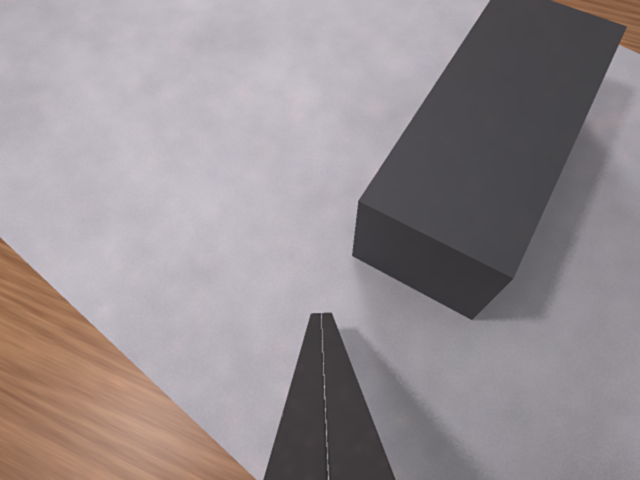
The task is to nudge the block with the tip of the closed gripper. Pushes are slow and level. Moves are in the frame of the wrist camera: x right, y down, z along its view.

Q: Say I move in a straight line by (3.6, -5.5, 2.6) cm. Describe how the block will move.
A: It slides, and turns clockwise by about 10° (seen from above).

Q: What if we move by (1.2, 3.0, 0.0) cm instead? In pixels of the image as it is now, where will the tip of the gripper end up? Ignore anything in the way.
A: (353, 407)
